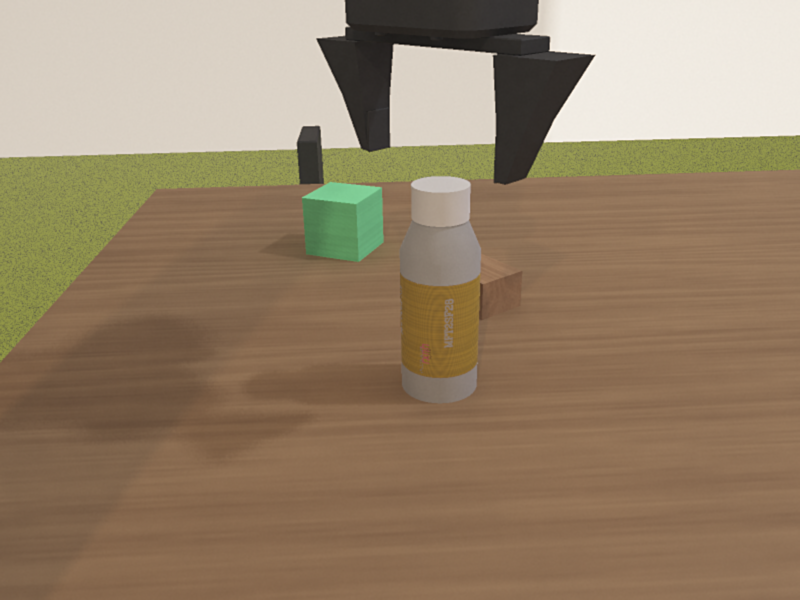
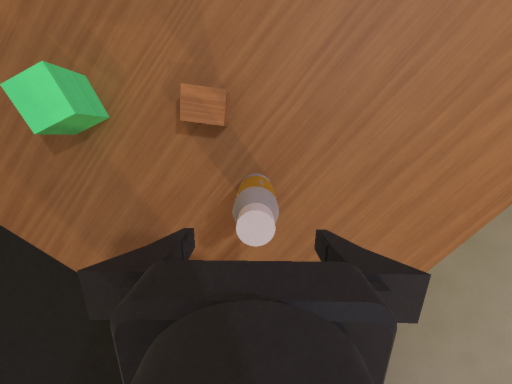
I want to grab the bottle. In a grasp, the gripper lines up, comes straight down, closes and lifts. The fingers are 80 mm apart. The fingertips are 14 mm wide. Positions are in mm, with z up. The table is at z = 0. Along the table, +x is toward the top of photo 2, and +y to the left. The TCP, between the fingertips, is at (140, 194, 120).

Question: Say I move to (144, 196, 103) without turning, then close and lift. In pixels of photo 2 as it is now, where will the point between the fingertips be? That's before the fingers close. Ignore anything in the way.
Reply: (252, 223)

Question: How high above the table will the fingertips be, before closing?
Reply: 103 mm

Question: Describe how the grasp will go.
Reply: It's held firmly, and lifts cleanly.
